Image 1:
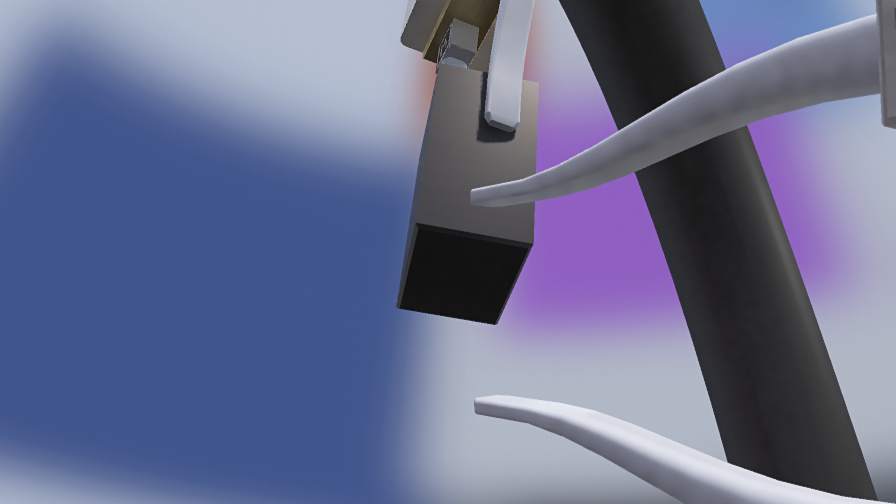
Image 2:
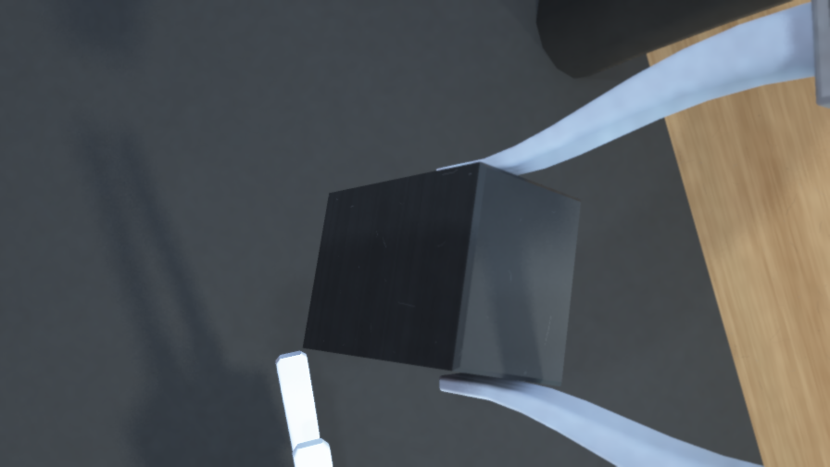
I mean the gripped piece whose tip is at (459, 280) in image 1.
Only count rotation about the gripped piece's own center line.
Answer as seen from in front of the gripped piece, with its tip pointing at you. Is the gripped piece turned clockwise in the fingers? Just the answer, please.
No
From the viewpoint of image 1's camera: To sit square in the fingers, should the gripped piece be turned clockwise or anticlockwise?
Clockwise
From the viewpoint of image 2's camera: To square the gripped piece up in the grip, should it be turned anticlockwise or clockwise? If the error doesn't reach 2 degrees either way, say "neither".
Anticlockwise
